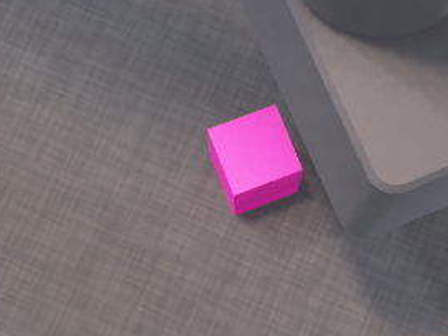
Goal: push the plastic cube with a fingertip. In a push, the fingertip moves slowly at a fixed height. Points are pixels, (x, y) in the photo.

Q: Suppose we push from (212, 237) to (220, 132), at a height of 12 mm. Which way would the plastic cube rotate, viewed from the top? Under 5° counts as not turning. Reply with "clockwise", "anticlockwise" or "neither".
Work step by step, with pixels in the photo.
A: In the photo, it goes mostly up.
The center of mass is at (254, 162).
The push's line passes left of the center of mass.
Pushing up, left of the center of mass, turns it clockwise.
Answer: clockwise
